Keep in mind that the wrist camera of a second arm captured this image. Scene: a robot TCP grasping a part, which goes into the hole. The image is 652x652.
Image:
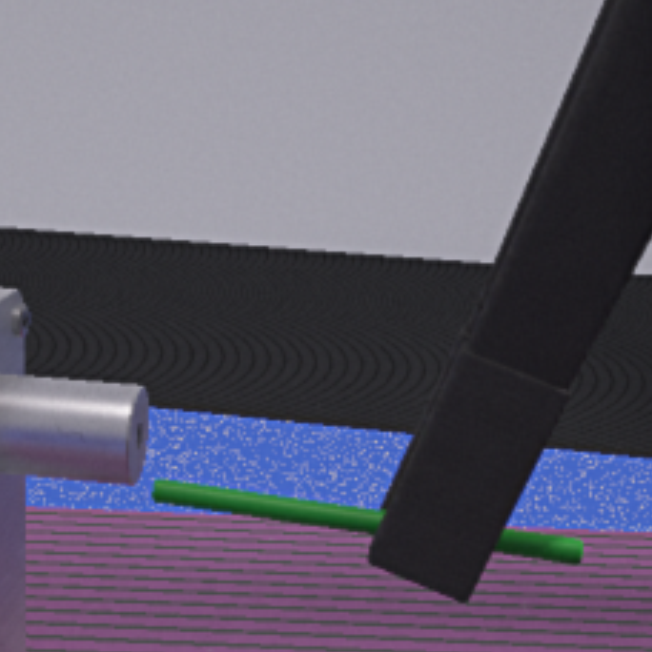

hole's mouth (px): (139, 436)
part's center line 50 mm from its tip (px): (454, 533)
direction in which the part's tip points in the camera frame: [-0.98, -0.14, 0.16]
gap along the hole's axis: 2.8 mm
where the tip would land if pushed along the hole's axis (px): (137, 488)

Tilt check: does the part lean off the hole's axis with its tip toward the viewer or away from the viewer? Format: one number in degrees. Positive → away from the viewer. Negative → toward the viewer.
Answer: -1

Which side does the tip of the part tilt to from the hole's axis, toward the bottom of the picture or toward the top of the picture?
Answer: up

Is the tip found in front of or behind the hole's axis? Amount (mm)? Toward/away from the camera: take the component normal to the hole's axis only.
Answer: Hard to tell from this view: somewhere between 6.0 mm in front and 5.0 mm behind. I'd look again from closer, or from another side.
